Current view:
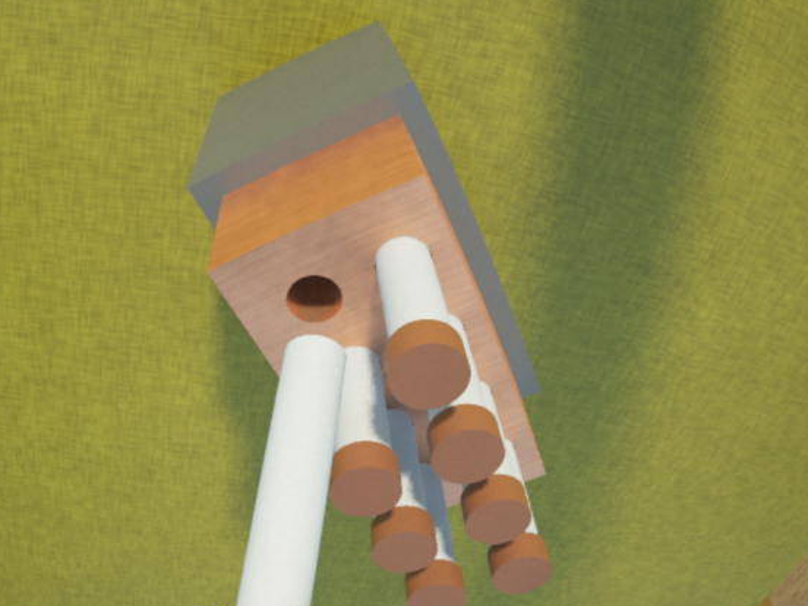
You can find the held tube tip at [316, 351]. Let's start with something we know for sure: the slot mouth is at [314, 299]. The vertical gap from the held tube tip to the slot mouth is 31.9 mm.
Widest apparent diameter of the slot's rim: 56 px
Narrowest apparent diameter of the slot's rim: 47 px
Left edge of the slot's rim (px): [286, 300]
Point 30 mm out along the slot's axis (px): [316, 355]
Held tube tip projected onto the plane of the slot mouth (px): [314, 291]
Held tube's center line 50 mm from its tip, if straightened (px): [320, 483]
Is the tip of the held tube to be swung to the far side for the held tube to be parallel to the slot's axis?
Yes
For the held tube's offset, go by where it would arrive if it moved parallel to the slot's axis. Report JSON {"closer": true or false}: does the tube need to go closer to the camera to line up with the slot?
{"closer": false}
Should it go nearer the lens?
No
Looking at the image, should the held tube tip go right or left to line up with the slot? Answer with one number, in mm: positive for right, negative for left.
-0.1
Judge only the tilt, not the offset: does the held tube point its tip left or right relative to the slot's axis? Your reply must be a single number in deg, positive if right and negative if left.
9.2
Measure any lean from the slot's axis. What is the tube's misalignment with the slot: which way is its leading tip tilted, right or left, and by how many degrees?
Right, 9.2 degrees
